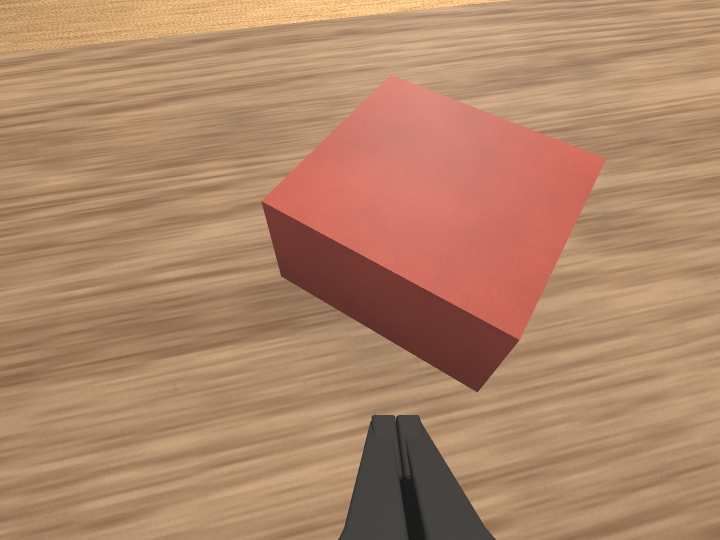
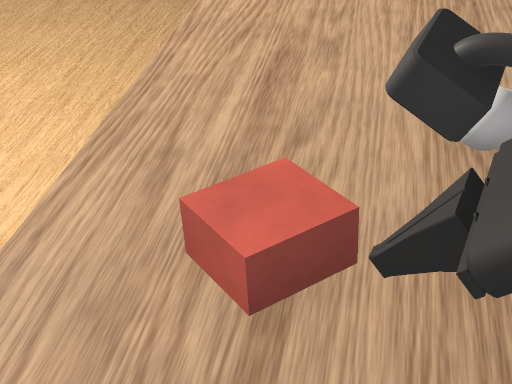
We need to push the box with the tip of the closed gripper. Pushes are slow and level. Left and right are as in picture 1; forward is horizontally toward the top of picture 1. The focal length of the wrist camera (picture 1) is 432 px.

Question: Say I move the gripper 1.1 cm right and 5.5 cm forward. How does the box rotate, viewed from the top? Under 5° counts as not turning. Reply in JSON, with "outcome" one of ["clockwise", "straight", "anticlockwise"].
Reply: {"outcome": "straight"}
